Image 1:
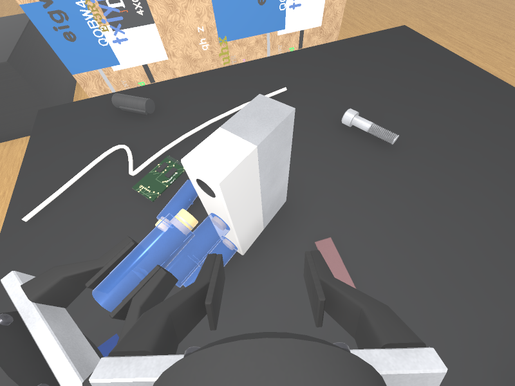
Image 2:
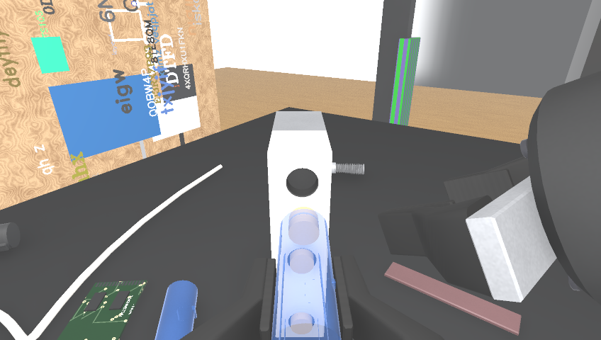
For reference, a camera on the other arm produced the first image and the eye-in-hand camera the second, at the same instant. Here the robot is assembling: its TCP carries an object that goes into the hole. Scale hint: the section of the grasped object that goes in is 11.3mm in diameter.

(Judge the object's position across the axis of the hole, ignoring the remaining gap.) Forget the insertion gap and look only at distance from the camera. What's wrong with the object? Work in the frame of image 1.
Too far from the camera.
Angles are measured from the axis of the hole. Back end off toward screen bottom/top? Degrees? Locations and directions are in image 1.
Toward screen bottom, 2°
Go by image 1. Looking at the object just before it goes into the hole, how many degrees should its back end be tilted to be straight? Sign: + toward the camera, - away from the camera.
+4°
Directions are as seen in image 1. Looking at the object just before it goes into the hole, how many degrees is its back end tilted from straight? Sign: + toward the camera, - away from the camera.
-4°
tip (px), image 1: (190, 215)
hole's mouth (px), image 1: (205, 188)
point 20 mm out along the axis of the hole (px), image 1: (177, 215)
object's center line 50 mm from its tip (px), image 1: (113, 297)
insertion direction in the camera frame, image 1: [0.60, -0.68, 0.42]
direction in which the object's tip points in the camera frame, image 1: [0.60, -0.72, 0.35]
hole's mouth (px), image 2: (302, 182)
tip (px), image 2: (303, 217)
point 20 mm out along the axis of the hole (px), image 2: (303, 207)
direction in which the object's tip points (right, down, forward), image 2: [0.00, -0.48, 0.88]
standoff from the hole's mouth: 14.7 mm
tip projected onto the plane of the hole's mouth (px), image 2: (302, 199)
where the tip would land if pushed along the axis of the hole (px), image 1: (209, 196)
